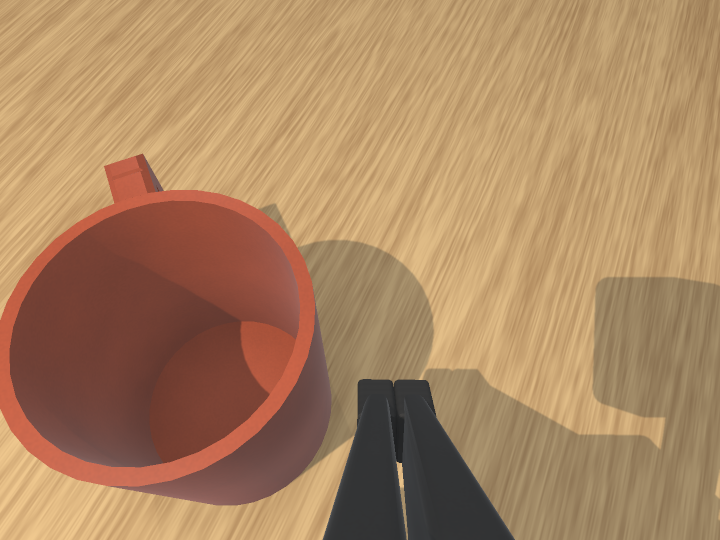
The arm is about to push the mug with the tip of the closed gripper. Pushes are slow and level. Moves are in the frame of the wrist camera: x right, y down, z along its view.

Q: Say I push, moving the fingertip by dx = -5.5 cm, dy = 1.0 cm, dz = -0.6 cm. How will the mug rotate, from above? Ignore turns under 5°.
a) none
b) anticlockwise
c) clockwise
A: c

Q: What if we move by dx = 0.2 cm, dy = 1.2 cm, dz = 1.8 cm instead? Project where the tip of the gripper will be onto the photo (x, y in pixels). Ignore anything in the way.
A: (394, 425)

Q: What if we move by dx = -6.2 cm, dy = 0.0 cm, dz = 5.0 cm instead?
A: (221, 367)

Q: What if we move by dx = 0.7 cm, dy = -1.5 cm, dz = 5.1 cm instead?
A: (401, 328)

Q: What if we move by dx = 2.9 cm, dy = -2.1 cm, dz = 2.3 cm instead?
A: (475, 318)

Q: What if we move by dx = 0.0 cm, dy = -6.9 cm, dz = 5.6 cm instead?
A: (384, 190)

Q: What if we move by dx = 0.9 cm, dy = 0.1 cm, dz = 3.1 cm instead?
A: (411, 379)
